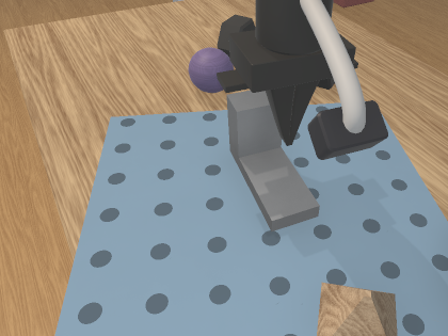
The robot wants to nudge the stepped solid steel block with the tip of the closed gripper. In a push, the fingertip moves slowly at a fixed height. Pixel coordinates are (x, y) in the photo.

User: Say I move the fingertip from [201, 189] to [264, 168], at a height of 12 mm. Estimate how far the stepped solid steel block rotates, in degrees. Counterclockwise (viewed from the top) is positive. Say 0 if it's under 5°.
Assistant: 13
